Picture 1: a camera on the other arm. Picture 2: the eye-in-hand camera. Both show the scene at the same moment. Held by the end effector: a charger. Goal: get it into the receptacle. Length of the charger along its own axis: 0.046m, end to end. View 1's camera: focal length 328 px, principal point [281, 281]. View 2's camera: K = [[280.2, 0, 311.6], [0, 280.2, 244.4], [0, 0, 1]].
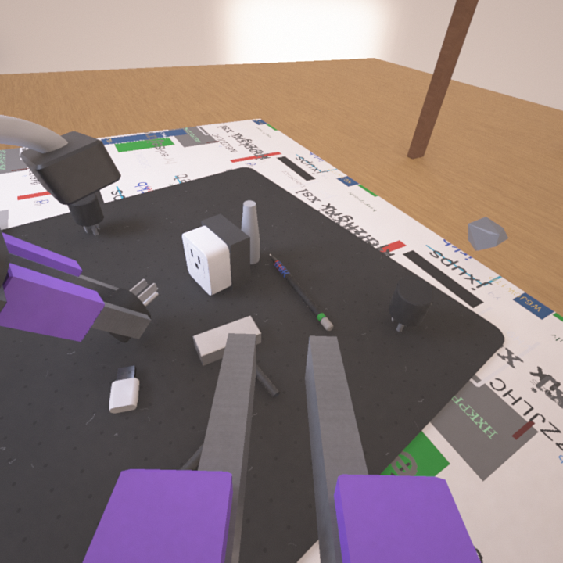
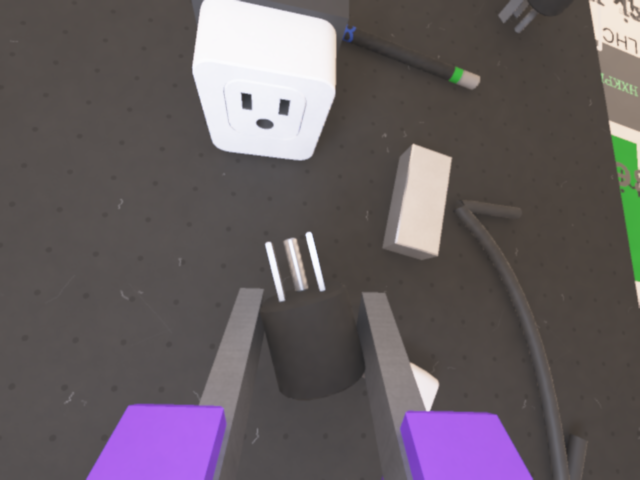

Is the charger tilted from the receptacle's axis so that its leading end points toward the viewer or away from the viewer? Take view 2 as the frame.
toward
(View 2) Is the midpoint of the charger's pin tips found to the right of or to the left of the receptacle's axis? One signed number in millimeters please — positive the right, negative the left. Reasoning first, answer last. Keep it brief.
Leading end at [289, 238], receptacle at [265, 114]
Gap along the axis ≈ 45.4 mm
Pushed straight in, it lands at [295, 117]
Its miss has a component of 30.0 px to the right
Scale that way ≈ 2.78 px/mm
Offset = 30.0 / 2.78 = 10.8 mm
So: 10.8
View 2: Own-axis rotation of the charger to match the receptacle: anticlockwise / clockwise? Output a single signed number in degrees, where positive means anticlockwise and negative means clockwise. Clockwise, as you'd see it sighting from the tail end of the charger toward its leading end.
-9
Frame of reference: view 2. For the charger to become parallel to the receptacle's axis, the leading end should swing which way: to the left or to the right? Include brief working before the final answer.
Leading end at [289, 238]
30 mm back along its center line: [310, 325]
If it were straight, that would be at [284, 331]
The difference has a component of 27.3 px to the right
At about 3.08 px/mm, that's 27.3 / 3.08 = 8.9 mm
Its tail end leans asin(8.9 / 30) = 17° that way, so its leading end points to the left
So: right
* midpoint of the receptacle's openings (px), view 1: [196, 261]
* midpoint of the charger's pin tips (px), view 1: [153, 288]
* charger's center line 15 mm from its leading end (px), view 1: [139, 300]
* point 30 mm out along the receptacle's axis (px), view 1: [165, 274]
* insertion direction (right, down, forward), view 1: [0.76, -0.41, 0.51]
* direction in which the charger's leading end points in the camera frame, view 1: [0.53, -0.64, 0.55]
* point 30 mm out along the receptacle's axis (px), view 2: [259, 192]
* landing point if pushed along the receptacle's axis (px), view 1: [202, 266]
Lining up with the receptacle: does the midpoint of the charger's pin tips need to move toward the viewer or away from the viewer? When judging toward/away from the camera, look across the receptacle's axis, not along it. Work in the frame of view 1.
away
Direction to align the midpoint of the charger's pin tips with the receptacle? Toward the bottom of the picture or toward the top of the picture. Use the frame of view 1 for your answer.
up
